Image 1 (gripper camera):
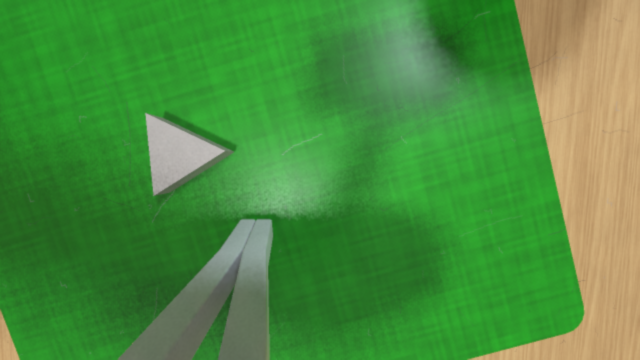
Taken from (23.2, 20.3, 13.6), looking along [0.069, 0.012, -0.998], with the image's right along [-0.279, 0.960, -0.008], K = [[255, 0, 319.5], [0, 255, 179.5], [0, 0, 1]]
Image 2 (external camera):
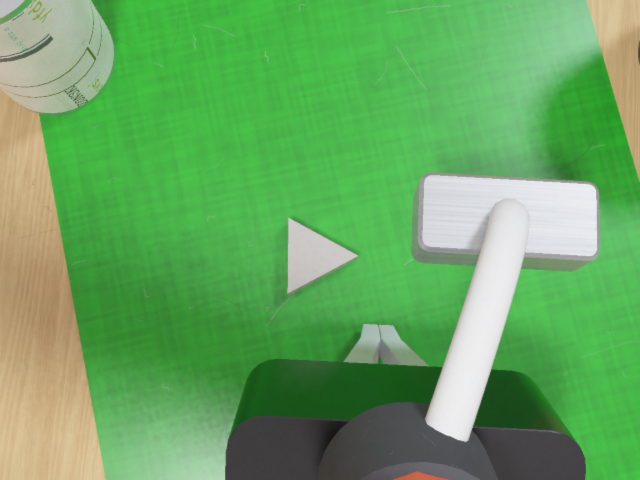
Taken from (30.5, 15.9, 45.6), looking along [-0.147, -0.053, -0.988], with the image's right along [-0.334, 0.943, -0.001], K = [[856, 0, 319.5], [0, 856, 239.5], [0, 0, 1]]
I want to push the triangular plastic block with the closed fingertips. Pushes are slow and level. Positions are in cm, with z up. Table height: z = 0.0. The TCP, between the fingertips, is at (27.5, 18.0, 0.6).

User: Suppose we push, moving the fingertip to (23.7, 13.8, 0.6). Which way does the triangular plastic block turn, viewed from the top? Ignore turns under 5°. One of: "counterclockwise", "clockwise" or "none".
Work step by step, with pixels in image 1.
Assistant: The push goes from (256, 228) to (195, 135).
In image 1, it goes mostly up.
The center of mass is at (182, 154).
The push's line passes right of the center of mass.
Pushing up, right of the center of mass, turns it counterclockwise.
Answer: counterclockwise

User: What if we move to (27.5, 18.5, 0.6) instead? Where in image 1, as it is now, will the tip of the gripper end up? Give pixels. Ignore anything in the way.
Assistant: (266, 231)

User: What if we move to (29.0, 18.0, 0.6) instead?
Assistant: (249, 255)

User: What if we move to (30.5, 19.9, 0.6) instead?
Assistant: (276, 291)
